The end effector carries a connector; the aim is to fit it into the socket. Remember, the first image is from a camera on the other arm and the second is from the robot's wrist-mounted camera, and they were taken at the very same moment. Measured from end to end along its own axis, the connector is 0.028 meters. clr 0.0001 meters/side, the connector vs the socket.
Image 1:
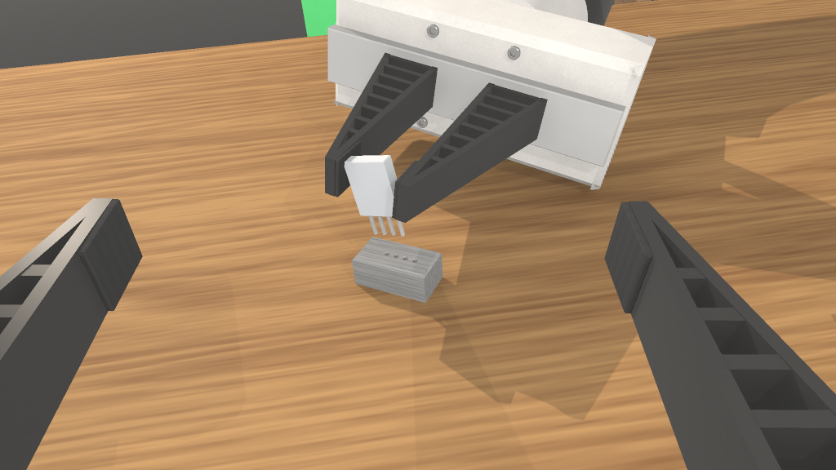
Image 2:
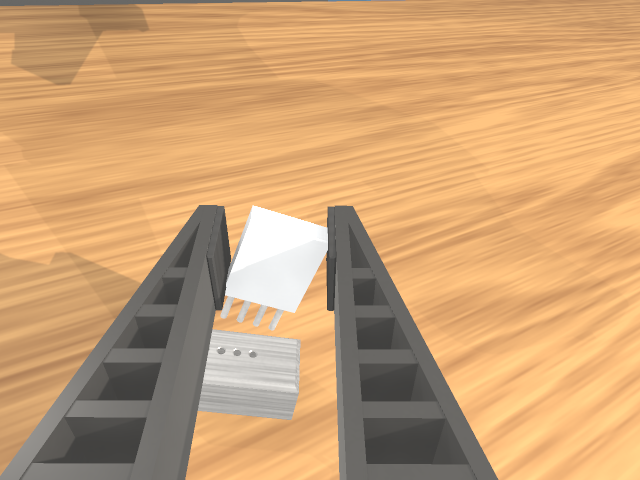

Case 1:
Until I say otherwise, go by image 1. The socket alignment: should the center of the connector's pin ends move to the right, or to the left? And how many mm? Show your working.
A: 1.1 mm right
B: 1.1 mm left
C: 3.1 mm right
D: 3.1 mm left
Bottom at (389, 234), socket at (400, 257)
Gap along the axis ≈ 9.5 mm
Pushed straight in, it lands at (391, 256)
Its miss has a component of 9.0 px to the left
Scale that way ≈ 2.92 px/mm
Offset = 9.0 / 2.92 = 3.1 mm
=> C
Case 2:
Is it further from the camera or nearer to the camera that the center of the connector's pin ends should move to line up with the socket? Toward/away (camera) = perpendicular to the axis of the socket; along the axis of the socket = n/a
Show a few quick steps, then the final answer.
Image 1: bottom at (389, 234), socket at (400, 257)
Image 2: bottom at (247, 322), socket at (229, 351)
Let g be the gap along the axis, d the offset away from image 1's camera, and s the offset to the right in image 1
s ≈ -3.1 mm
In image 1 it looks 8.0 mm out along the axis: 0.79 g + 0.61 d + 0.01 s = 8.0
In image 2 it looks 6.4 mm out along the axis: 0.61 g - 0.69 d - 0.39 s = 6.4
Solving: g = 9.5 mm, d = 0.9 mm
=> Nearer
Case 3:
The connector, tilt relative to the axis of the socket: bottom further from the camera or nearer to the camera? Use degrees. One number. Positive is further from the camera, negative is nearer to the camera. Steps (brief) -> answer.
Bottom at (389, 234)
20 mm back along its center line: (373, 181)
If it were straight, that would be at (383, 182)
The difference has a component of 2.8 px further from the camera
At about 1.6 px/mm, that's 2.8 / 1.6 = 1.7 mm
Its upper end leans asin(1.7 / 20) = 5° that way, so its bottom points nearer to the camera
=> -5
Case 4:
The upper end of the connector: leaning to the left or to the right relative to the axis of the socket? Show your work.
Bottom at (389, 234)
20 mm back along its center line: (373, 181)
If it were straight, that would be at (383, 182)
The difference has a component of 10.4 px to the left
At about 3.18 px/mm, that's 10.4 / 3.18 = 3.3 mm
Its upper end leans asin(3.3 / 20) = 9° that way, so its bottom points to the right
=> Left
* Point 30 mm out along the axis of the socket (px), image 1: (393, 181)
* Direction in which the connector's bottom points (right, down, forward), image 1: [0.23, 0.83, 0.51]
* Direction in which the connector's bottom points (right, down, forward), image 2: [-0.36, 0.71, 0.60]
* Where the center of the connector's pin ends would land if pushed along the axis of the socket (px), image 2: (243, 350)
